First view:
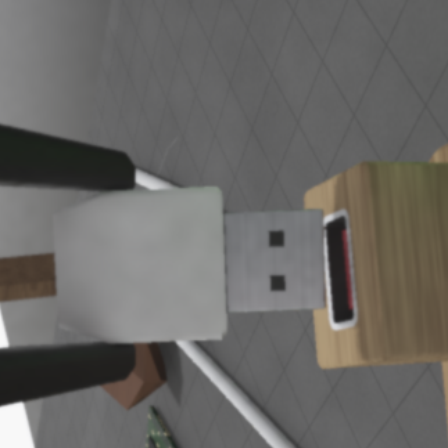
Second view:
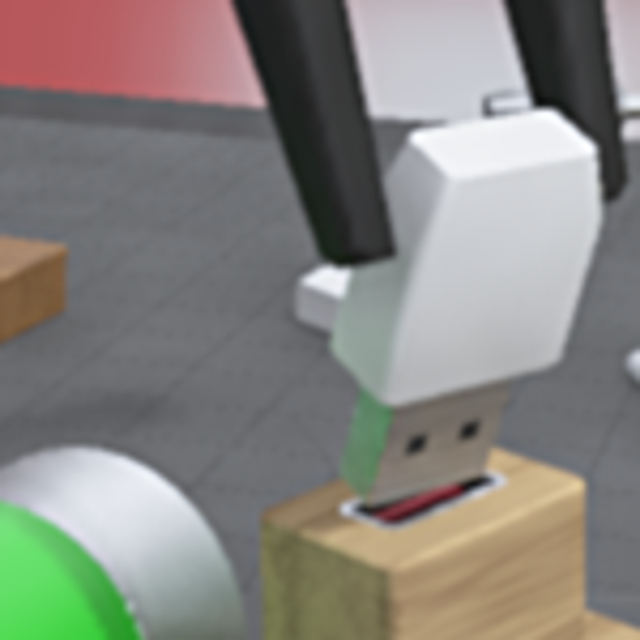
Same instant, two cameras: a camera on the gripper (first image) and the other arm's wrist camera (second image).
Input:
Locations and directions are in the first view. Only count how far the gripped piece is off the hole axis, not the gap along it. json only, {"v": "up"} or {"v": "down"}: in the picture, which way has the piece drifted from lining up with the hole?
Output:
{"v": "up"}
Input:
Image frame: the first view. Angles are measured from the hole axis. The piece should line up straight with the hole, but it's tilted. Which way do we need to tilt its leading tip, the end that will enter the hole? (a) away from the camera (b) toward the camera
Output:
a
